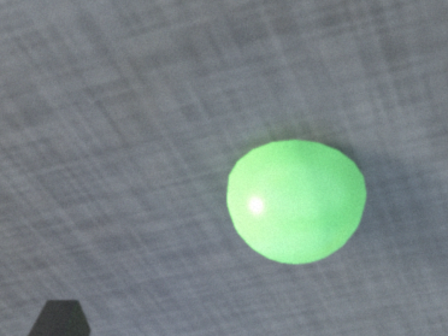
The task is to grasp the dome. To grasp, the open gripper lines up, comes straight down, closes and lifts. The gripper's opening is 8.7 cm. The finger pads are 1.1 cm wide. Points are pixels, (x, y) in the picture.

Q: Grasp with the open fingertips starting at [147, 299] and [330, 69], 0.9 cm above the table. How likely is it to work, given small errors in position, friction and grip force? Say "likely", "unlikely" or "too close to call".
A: unlikely
